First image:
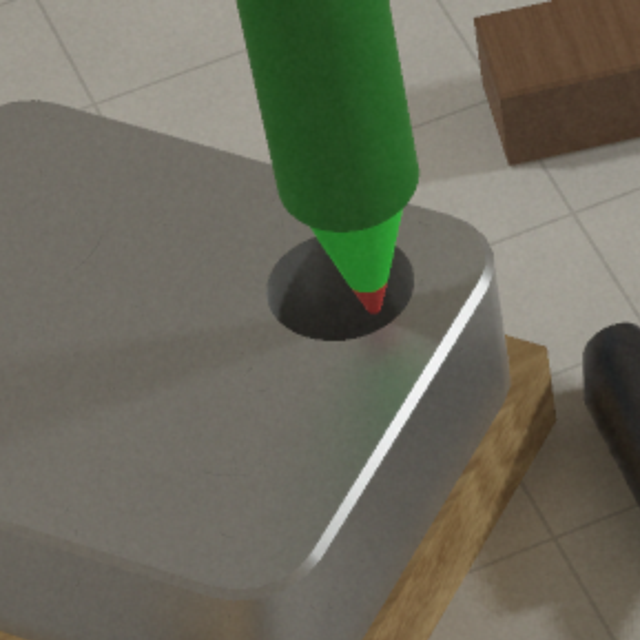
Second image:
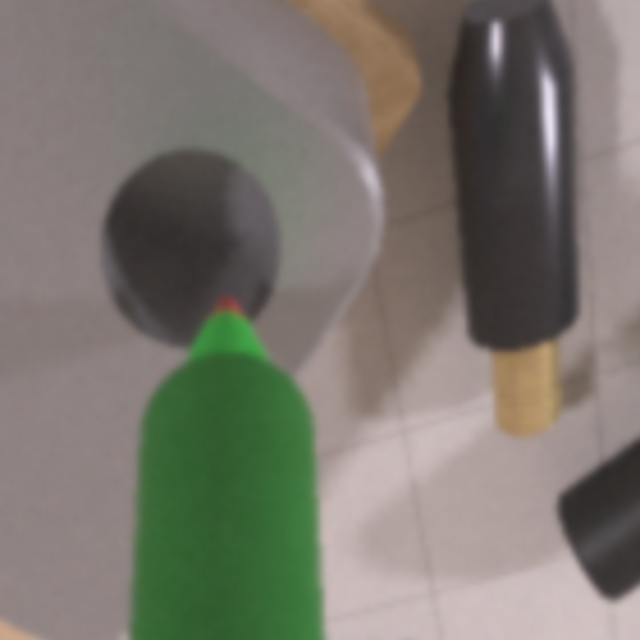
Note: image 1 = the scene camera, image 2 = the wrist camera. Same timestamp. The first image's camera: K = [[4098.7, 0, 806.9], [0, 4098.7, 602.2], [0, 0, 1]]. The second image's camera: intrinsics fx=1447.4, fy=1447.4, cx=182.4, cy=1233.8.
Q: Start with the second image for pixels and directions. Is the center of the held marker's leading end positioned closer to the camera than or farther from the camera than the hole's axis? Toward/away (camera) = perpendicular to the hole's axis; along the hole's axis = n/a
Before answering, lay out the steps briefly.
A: The second image: leading end at [226, 305], hole at [190, 254]
The first image: leading end at [374, 308], hole at [340, 285]
Let g be the gap along the axis, d the offset away from the second image's camera, and s the offset to the right in the second image
s ≈ 3.8 mm
In the second image it looks 4.6 mm out along the axis: 0.41 g + 0.91 d - 0.02 s = 4.6
In the first image it looks -3.6 mm out along the axis: 0.69 g - 0.73 d - 0.01 s = -3.6
Solving: g = 0.2 mm, d = 5.1 mm
Final answer: Farther
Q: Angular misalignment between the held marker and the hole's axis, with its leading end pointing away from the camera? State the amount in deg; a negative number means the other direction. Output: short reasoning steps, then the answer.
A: If it were straight, the held marker would be seen about 26° from end-on
It's seen about 27° from end-on
Its tail end leans 27 - 26 = 1° farther from the camera, so its leading end points closer to the camera
Final answer: -1
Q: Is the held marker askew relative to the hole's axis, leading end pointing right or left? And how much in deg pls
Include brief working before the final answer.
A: Leading end at [226, 305]
50 mm back along its center line: [226, 604]
If it were straight, that would be at [234, 587]
The difference has a component of 7.3 px left
At about 10.98 px/mm, that's 7.3 / 10.98 = 0.7 mm
Its tail end leans asin(0.7 / 50) = 1° that way, so its leading end points right
Final answer: Right, 1°
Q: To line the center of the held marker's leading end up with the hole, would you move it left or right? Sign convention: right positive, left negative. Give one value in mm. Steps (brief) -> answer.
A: Leading end at [226, 305], hole at [190, 254]
Gap along the axis ≈ 0.2 mm
Pushed straight in, it lands at [226, 304]
Its miss has a component of 35.4 px right
Scale that way ≈ 9.31 px/mm
Offset = 35.4 / 9.31 = 3.8 mm
Final answer: -3.8
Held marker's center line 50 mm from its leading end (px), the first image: [320, 37]
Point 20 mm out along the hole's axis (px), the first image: [320, 177]
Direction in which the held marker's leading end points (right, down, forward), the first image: [0.04, 0.59, 0.81]
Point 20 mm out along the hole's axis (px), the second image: [190, 354]
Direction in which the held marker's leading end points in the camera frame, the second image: [0.02, -0.87, 0.50]
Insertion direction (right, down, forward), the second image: [0.00, -0.85, 0.53]
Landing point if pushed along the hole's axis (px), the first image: [374, 309]
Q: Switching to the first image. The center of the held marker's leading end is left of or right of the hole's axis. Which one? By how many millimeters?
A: Right, 3.7 mm
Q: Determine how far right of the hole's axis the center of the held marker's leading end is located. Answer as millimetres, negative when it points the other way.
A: 3.7
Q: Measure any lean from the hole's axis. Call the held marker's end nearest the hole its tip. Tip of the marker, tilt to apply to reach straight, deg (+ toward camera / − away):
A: 2°
